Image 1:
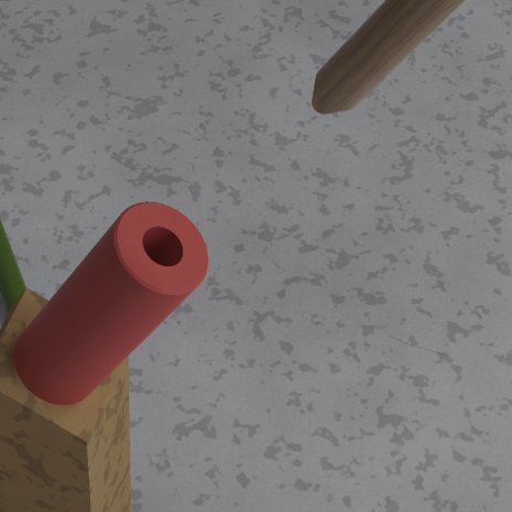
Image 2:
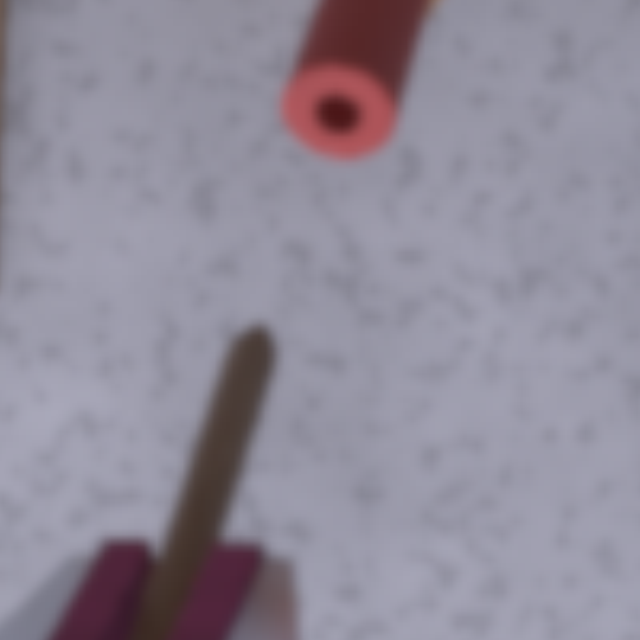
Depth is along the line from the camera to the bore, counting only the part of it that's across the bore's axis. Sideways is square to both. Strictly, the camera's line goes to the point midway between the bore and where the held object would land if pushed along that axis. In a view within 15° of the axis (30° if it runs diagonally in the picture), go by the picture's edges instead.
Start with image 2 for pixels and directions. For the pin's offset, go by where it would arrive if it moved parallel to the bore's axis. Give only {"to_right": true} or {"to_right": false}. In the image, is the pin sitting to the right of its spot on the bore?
{"to_right": false}
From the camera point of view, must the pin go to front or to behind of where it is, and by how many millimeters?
To front, 2.3 mm
